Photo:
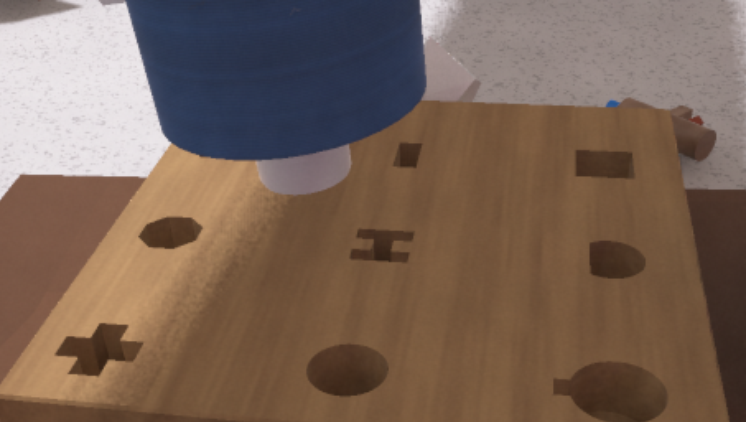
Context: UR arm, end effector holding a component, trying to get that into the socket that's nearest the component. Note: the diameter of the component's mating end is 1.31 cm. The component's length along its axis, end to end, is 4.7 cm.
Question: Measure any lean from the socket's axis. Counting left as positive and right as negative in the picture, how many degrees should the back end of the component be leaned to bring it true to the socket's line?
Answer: -5.3°
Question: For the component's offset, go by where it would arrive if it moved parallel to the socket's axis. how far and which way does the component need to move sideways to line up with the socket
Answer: 4.3 mm right
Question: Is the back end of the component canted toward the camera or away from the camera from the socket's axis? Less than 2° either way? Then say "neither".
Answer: neither
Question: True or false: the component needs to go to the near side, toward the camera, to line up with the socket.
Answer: True
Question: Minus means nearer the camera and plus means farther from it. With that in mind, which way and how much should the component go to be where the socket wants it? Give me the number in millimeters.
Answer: -1.3 mm
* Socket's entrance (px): (347, 369)
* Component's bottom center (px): (306, 173)
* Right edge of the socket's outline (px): (388, 366)
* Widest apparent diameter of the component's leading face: 88 px
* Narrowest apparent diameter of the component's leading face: 40 px
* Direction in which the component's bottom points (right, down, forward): [0.13, 0.76, 0.64]
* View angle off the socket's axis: 50.7°
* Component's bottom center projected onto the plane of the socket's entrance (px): (321, 365)
